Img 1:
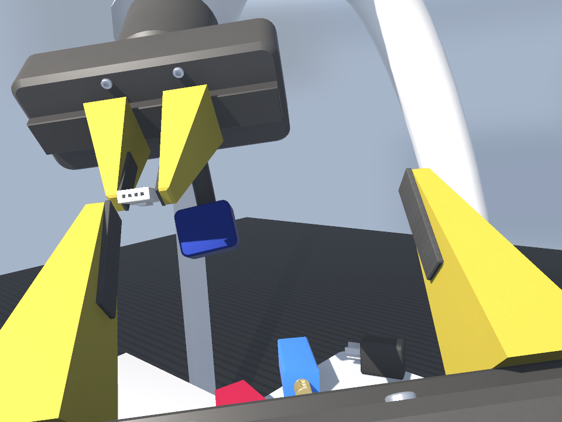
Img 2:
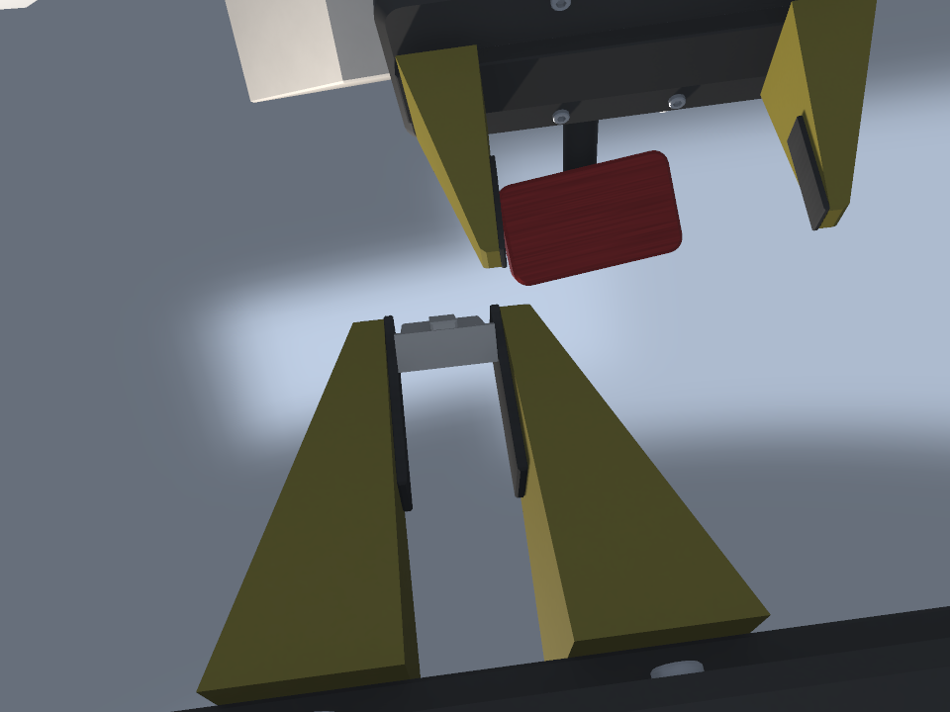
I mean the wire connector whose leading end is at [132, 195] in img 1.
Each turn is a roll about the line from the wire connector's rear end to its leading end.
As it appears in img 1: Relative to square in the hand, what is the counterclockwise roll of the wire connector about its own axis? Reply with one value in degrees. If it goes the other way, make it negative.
0

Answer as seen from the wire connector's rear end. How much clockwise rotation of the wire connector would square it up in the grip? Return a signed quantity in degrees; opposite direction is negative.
0

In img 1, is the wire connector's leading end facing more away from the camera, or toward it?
Toward
